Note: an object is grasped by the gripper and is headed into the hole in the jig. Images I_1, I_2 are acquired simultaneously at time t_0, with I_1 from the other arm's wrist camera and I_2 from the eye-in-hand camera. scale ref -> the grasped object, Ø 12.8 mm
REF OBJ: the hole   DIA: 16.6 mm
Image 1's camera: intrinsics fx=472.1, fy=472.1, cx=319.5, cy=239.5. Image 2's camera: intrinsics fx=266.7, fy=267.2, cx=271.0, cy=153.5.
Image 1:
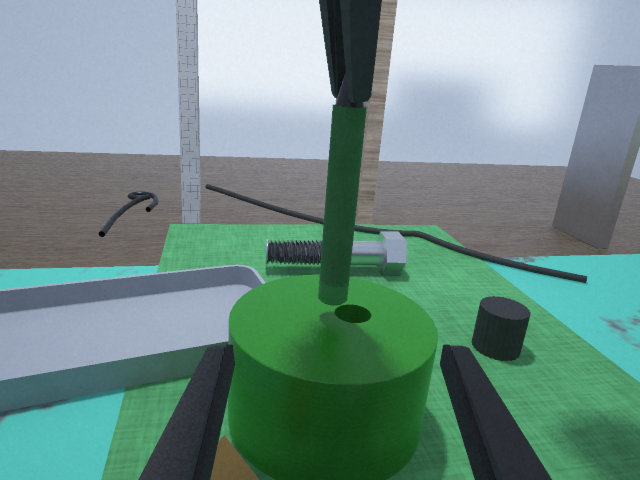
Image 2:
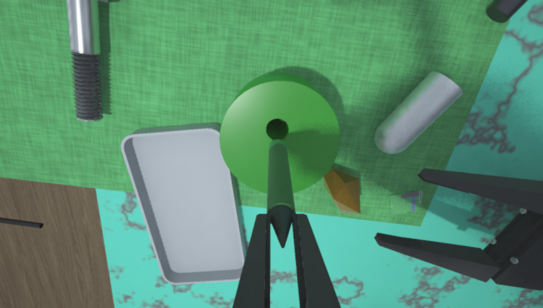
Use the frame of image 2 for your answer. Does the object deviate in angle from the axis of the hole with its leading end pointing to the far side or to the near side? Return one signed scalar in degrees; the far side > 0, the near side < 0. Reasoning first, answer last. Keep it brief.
Leading end at [277, 147]
50 mm back along its center line: [279, 180]
If it were straight, that would be at [279, 180]
The difference has a component of 0.2 px to the far side
At about 1.63 px/mm, that's 0.2 / 1.63 = 0.1 mm
Its back end leans asin(0.1 / 50) = 0° that way
Final answer: 0
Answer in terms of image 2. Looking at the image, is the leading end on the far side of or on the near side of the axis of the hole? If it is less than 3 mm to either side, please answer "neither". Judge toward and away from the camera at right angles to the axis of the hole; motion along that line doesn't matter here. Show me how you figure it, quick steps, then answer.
Image 2: leading end at [277, 147], hole at [277, 129]
Image 1: leading end at [332, 299], hole at [352, 313]
Let g be the gap along the axis, d the offset away from image 2's camera, and s the offset to the right in image 2
s ≈ -0.5 mm
In image 2 it looks 12.6 mm out along the axis: 0.3 g + 0.95 d = 12.6
In image 1 it looks 4.8 mm out along the axis: 0.87 g - 0.24 d - 0.42 s = 4.8
Solving: g = 8.2 mm, d = 10.7 mm
Final answer: Far side
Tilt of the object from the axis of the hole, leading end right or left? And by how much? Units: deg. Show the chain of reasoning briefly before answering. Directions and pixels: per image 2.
Leading end at [277, 147]
50 mm back along its center line: [279, 180]
If it were straight, that would be at [279, 180]
The difference has a component of 0.2 px left
At about 1.84 px/mm, that's 0.2 / 1.84 = 0.1 mm
Its back end leans asin(0.1 / 50) = 0° that way
Final answer: 0 degrees
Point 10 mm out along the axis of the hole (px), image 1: [355, 293]
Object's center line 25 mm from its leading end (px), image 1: [337, 245]
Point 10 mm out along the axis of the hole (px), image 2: [277, 133]
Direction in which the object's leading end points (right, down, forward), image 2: [0.00, -0.39, 0.92]
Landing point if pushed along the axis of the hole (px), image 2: [277, 143]
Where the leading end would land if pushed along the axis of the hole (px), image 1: [330, 316]
